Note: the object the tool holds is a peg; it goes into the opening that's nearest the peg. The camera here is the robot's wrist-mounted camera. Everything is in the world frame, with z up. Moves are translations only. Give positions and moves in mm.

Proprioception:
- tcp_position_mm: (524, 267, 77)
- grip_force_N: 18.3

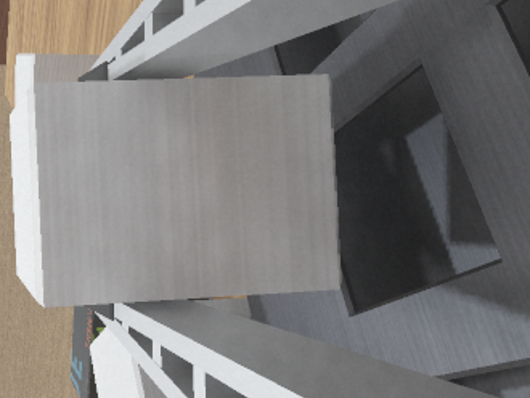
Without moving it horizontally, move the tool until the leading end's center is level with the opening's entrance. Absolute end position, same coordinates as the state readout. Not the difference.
(524, 267, 58)

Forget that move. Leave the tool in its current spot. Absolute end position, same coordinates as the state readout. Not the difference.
(524, 267, 77)
